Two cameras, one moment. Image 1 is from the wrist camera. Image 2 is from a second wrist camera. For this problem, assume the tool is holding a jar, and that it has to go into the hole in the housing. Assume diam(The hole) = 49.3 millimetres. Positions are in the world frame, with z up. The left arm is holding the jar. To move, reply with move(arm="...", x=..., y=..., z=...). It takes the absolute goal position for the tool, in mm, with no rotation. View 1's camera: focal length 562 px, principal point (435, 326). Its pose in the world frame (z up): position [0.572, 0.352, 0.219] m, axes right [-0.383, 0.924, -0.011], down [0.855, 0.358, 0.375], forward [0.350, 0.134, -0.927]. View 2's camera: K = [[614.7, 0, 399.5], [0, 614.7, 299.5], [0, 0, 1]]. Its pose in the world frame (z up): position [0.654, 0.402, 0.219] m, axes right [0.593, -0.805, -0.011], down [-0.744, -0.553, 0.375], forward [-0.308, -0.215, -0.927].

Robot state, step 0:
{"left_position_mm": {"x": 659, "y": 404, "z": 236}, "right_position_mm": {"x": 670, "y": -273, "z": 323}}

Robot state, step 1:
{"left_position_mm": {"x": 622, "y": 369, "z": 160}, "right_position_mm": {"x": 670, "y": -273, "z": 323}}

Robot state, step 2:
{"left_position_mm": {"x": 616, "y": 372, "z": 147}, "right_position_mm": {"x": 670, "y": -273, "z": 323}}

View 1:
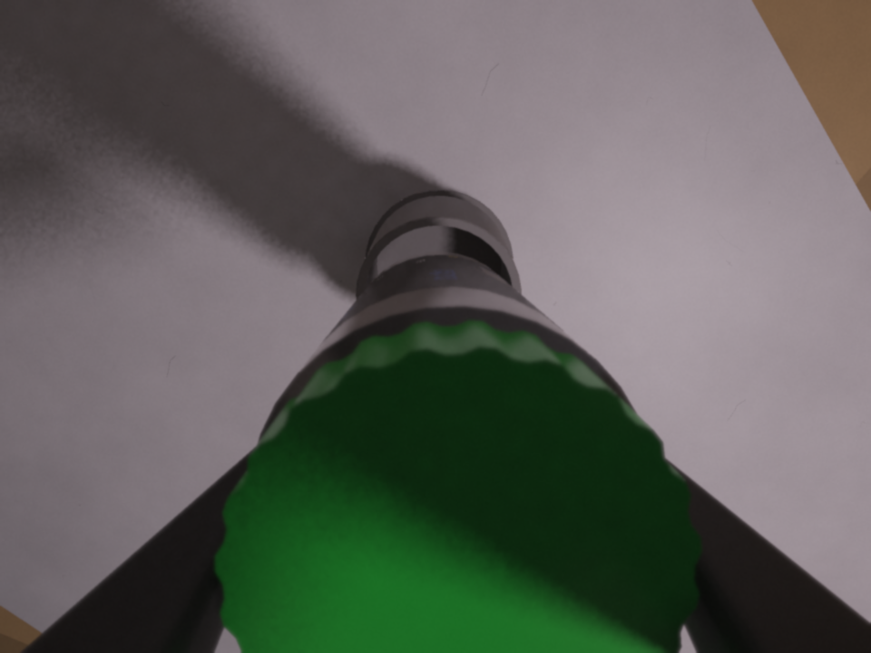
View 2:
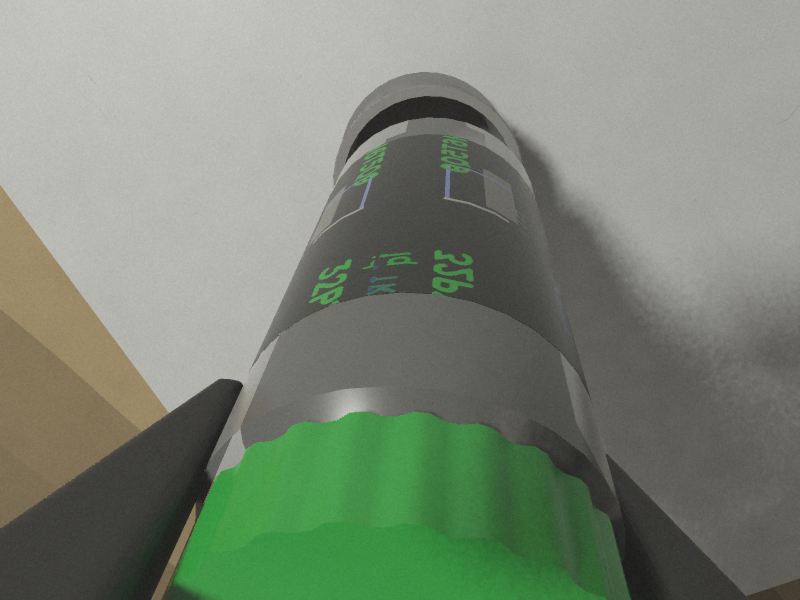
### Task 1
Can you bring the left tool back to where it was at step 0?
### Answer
move(arm="left", x=659, y=404, z=236)
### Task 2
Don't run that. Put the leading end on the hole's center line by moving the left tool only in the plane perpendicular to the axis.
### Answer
move(arm="left", x=616, y=372, z=147)
